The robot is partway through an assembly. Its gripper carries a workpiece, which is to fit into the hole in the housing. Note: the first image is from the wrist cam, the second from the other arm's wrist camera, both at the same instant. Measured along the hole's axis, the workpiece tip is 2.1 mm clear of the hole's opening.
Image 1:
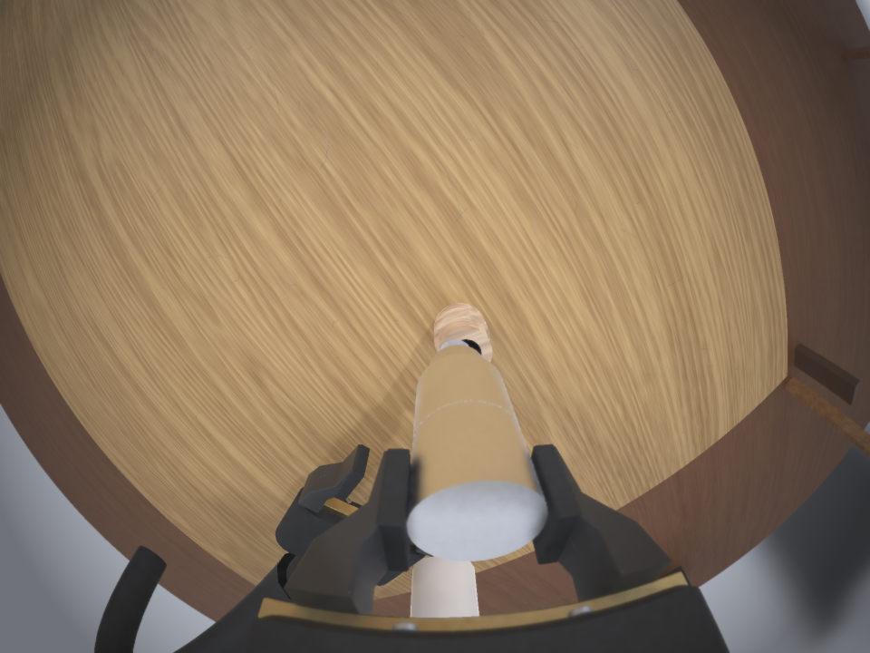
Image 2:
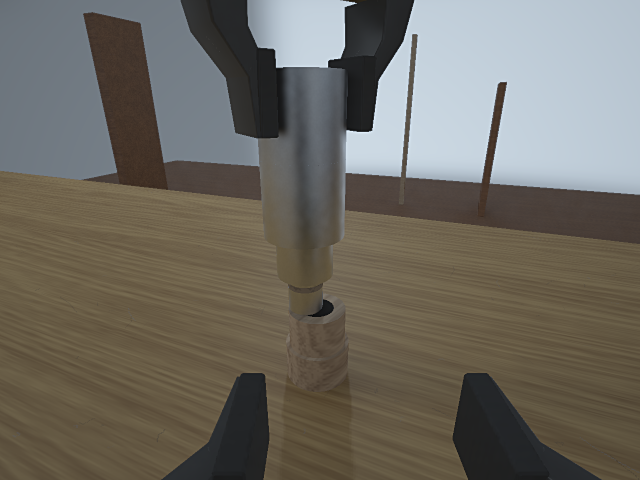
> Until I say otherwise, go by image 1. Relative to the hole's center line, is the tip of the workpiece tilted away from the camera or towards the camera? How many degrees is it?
0 degrees
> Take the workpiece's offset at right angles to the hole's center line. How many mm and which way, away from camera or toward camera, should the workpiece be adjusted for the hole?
2.4 mm away from the camera.
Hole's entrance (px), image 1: (465, 354)
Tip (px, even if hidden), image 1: (454, 353)
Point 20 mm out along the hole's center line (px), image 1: (469, 372)
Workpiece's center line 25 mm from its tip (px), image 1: (458, 376)
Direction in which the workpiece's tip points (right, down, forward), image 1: [0.00, -0.35, 0.94]
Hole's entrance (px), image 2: (317, 307)
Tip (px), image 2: (305, 306)
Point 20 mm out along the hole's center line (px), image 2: (316, 272)
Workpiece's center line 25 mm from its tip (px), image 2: (304, 261)
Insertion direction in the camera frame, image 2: [0.00, 0.93, 0.37]
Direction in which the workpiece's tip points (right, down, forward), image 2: [0.00, 0.93, 0.37]
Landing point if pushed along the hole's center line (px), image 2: (306, 309)
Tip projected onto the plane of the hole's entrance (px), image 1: (454, 352)
